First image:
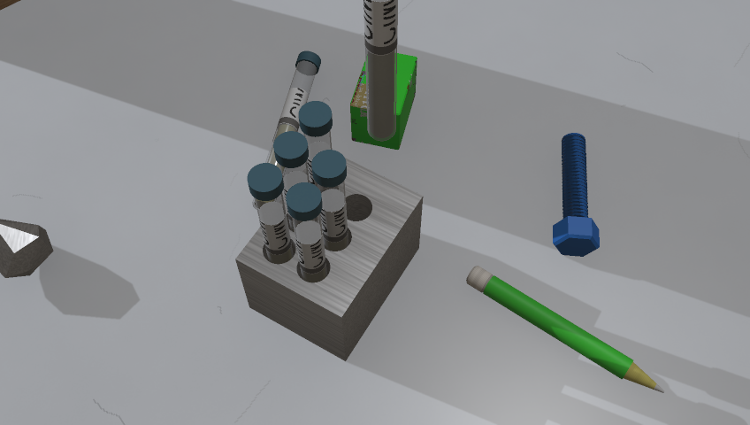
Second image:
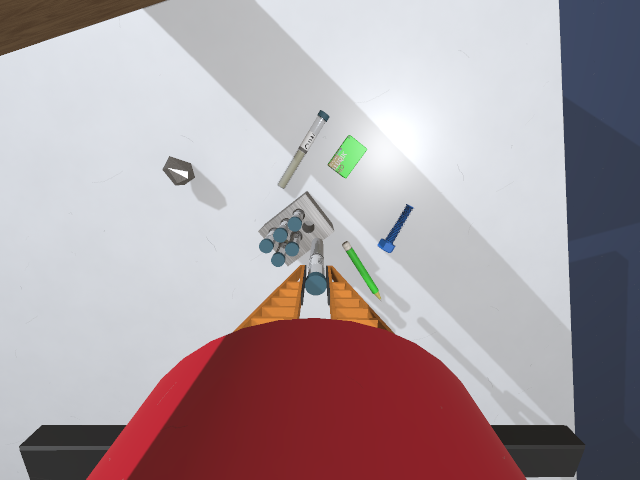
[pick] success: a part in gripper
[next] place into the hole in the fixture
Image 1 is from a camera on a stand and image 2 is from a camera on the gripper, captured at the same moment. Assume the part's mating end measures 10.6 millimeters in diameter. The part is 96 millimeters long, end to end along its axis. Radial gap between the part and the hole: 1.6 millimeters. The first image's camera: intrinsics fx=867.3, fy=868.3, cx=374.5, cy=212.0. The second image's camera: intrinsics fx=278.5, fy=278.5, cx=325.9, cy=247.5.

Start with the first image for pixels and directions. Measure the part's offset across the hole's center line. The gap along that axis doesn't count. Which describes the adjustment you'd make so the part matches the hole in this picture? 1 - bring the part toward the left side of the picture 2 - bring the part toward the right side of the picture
1

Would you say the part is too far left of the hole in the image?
No

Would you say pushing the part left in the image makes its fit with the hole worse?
No
